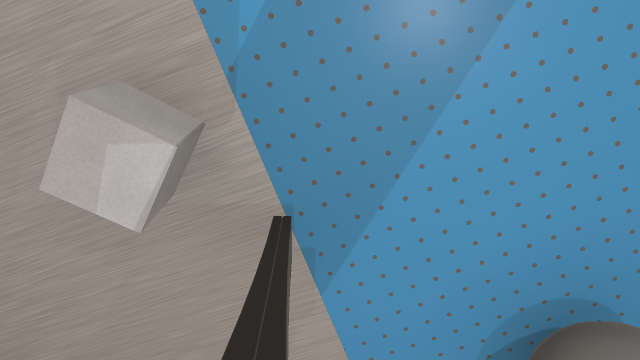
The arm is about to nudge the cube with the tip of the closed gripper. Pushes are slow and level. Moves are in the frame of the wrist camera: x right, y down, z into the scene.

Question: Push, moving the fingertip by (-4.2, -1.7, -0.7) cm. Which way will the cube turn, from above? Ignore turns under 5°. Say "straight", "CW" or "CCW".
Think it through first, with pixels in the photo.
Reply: The push goes from (283, 235) to (143, 182).
In the photo, it goes mostly left.
The center of mass is at (130, 153). Projected to the push's height, it's at (140, 146).
The push's line passes below the center of mass.
Pushing left, below the center of mass, turns it clockwise.
Answer: CW
